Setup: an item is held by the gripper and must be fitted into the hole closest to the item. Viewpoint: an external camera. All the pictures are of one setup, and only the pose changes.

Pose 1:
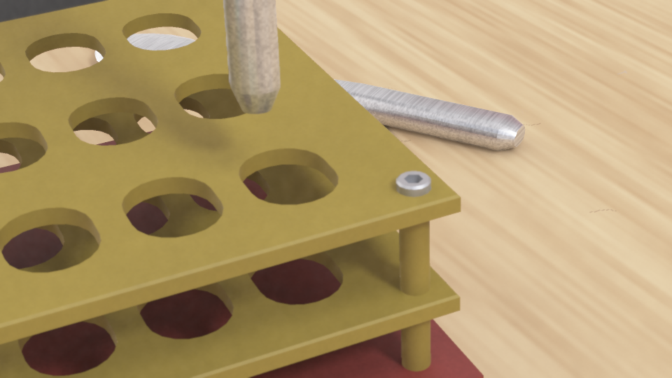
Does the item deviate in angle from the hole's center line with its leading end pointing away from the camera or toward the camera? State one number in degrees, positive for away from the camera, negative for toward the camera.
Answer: -9

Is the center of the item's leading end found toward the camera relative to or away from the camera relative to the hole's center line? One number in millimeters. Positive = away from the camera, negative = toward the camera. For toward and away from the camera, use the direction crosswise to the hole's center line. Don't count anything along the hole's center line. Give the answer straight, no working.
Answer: +3.7

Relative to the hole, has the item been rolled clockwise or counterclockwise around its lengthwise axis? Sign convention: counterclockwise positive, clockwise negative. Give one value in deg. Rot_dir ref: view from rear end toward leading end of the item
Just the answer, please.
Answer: -15

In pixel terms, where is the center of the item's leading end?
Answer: (256, 107)

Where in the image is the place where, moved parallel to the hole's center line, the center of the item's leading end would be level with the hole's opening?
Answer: (261, 166)

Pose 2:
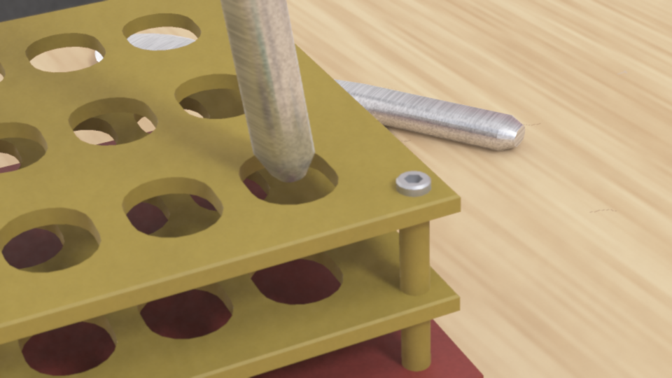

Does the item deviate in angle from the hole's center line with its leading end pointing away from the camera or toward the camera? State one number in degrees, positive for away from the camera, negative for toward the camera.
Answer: +1

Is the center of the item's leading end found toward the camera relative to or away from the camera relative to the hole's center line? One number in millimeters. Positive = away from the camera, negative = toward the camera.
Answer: +0.4

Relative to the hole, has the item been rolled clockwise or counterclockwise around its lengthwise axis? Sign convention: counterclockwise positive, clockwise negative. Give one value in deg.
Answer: +12

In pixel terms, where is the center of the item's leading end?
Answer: (287, 172)

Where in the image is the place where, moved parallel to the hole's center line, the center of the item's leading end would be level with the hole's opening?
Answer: (287, 174)

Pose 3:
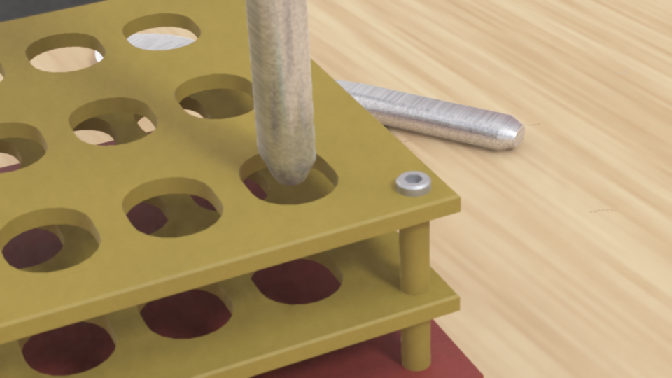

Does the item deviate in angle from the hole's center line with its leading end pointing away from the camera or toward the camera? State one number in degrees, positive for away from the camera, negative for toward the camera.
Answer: 0

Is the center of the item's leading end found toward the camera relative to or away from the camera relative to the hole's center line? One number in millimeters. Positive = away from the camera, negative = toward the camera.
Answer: 0.0

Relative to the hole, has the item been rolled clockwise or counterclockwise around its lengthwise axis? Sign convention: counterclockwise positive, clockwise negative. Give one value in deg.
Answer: 0

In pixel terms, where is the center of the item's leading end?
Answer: (288, 174)

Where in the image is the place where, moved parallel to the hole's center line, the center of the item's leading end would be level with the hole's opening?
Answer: (288, 175)
